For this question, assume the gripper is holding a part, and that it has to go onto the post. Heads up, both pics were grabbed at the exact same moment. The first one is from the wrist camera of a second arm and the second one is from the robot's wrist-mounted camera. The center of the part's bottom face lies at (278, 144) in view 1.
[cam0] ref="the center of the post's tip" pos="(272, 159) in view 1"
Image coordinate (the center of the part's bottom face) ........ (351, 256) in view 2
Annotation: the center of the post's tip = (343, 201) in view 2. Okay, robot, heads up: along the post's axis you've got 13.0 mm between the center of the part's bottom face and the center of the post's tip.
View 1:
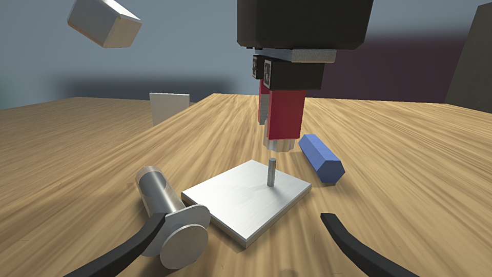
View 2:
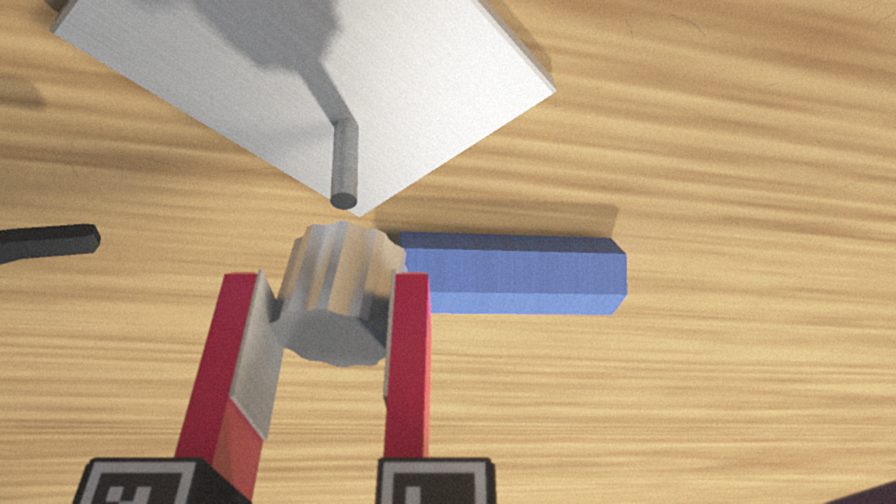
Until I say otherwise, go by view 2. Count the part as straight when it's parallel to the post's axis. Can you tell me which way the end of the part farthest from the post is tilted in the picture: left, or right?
Left
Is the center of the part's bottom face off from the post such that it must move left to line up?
Yes
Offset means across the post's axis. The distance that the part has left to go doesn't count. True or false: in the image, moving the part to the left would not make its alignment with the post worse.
True
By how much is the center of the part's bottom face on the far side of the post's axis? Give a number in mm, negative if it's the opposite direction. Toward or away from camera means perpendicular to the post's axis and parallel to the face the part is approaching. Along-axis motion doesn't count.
4
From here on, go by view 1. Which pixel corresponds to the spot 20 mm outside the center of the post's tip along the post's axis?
(274, 136)
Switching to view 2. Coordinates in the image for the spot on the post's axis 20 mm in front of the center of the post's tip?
(340, 273)
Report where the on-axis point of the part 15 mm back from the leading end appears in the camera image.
(338, 314)
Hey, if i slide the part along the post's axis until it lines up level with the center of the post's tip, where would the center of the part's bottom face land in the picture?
(352, 212)
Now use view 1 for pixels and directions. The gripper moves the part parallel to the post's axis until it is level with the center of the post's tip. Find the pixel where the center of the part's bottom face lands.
(276, 158)
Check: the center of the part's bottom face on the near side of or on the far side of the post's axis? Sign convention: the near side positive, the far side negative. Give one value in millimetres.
-3
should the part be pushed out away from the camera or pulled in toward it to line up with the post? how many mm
pulled in toward the camera, 3 mm
